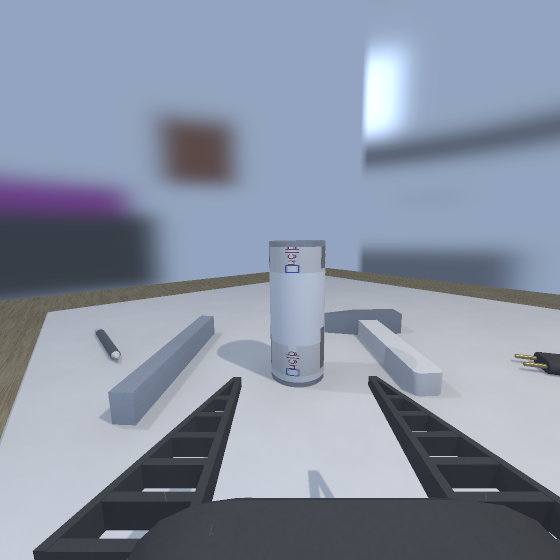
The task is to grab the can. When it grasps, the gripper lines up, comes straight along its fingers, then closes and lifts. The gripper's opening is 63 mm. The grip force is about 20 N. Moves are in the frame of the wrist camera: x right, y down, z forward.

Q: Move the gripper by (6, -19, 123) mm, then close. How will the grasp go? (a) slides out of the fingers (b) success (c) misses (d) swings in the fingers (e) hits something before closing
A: b

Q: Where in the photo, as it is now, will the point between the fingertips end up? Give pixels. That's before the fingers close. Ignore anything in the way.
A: (298, 312)

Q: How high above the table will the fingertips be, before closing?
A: 66 mm
